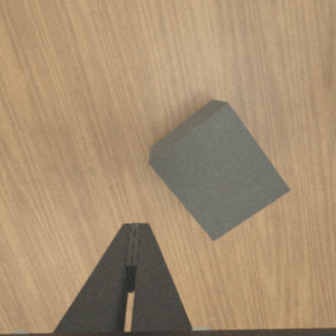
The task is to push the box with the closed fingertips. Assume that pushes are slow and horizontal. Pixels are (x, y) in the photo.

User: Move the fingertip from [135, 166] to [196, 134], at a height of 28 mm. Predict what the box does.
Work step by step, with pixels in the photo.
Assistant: In the photo, it goes mostly right.
The center of mass is at [213, 166].
The push's line passes above the center of mass.
Pushing right, above the center of mass, turns it clockwise.
Answer: It slides, and turns clockwise by about 40° (seen from above).
